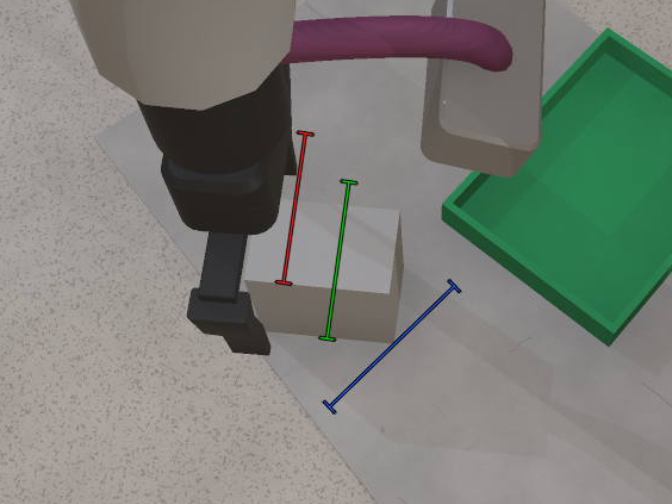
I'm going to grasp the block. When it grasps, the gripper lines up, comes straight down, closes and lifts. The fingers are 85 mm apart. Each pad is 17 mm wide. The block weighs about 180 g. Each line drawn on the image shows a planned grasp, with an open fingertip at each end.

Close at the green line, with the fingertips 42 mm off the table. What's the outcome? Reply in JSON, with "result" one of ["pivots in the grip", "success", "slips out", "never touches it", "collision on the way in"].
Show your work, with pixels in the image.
Open fingertips: (327, 338) and (349, 182)
Way in: clear.
The fingers overlap it by 27 mm from their tips.
Width at the pads: 43 mm
Once gripped, the pads press on it head-on.
Weight: about 180 g
Center of mass: (328, 273), 5 mm horizontally from the middle of where it's gripped
The pads can hold that.
Answer: {"result": "success"}
